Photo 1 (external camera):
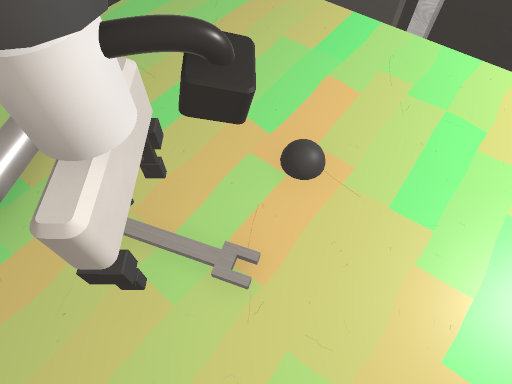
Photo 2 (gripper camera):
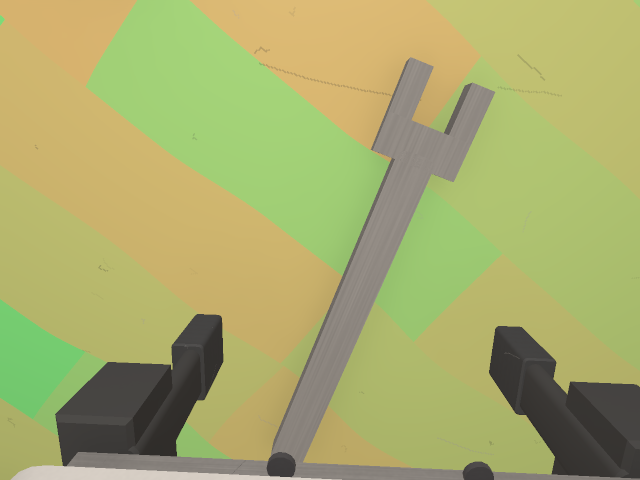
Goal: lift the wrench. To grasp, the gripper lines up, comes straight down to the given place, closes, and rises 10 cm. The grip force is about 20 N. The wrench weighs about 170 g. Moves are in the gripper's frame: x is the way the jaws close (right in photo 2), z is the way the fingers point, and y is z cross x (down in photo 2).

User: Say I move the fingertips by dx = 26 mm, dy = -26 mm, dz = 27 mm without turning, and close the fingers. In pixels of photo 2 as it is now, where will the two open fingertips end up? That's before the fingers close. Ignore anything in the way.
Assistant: [307, 246] and [542, 254]

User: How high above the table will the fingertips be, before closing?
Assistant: 4 mm

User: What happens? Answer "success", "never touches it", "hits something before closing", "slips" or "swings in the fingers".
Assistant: success
